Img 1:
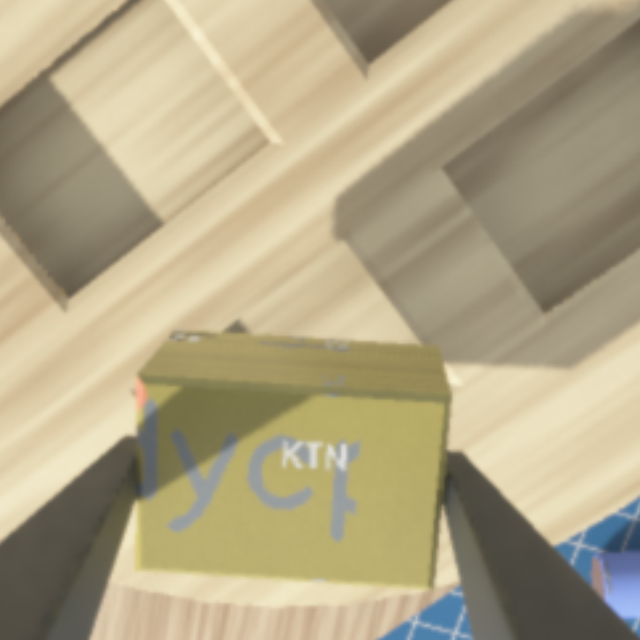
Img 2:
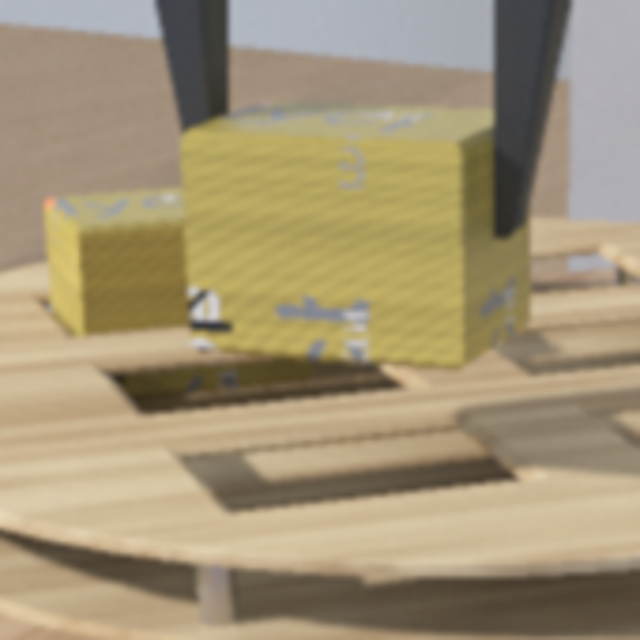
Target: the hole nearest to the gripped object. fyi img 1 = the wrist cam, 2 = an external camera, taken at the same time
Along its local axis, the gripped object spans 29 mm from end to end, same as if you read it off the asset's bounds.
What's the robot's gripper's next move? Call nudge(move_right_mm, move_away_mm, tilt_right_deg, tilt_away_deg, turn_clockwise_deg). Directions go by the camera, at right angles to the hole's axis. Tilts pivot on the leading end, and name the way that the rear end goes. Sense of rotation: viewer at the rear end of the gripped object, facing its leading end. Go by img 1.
nudge(-2.1, 0.0, 1, 1, -40)
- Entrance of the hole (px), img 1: (295, 387)
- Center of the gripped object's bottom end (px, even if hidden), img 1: (302, 421)
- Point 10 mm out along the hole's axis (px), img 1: (292, 404)
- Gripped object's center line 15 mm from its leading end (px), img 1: (296, 451)
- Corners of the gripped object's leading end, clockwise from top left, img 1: (182, 334), (431, 350), (418, 504), (179, 489)
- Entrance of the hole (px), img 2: (352, 461)
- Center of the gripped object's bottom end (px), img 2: (363, 339)
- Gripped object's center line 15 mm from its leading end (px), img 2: (360, 229)
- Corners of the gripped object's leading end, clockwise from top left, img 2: (200, 351), (275, 310), (522, 328), (459, 371)
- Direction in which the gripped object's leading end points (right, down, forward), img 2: [0.02, 0.91, 0.41]
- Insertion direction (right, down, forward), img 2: [0.01, 0.90, 0.43]
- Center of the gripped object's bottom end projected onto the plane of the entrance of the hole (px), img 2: (365, 463)
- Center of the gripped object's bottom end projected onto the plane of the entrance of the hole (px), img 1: (307, 389)
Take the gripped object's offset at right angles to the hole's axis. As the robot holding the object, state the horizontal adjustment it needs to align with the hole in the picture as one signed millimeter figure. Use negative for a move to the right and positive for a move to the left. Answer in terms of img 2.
+1.9 mm
